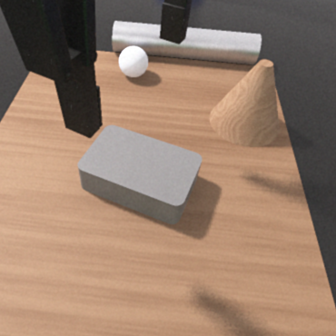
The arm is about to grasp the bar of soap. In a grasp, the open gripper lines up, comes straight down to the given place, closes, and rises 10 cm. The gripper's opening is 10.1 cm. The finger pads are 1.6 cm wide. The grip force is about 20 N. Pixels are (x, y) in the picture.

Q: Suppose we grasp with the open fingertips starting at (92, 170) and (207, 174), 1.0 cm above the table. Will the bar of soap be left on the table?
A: Yes
